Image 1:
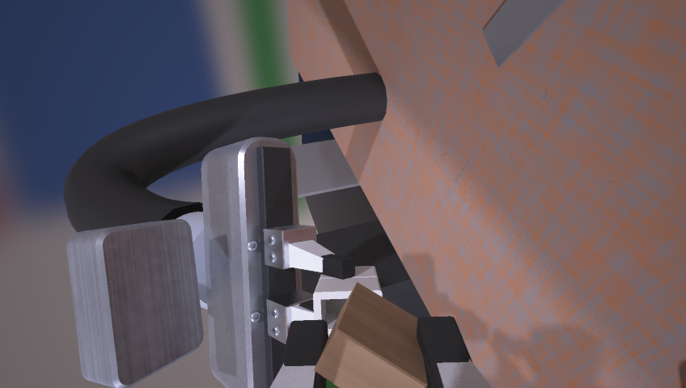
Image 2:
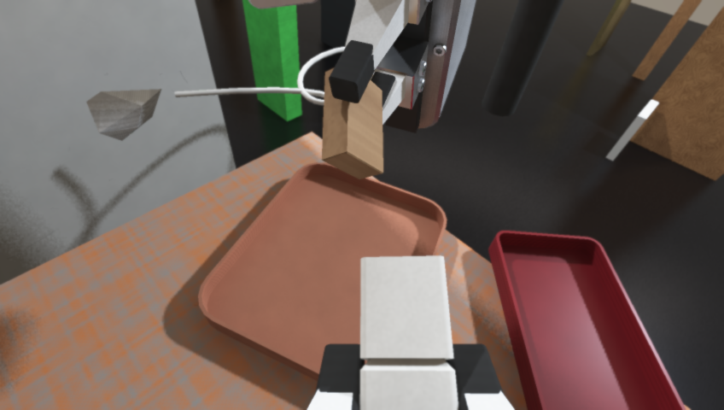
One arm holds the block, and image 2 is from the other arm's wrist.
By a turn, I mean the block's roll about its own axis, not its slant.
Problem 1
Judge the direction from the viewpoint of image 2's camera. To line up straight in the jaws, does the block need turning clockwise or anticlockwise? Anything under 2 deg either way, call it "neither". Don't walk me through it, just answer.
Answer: clockwise
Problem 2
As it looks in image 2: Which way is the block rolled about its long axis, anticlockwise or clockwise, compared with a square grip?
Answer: anticlockwise
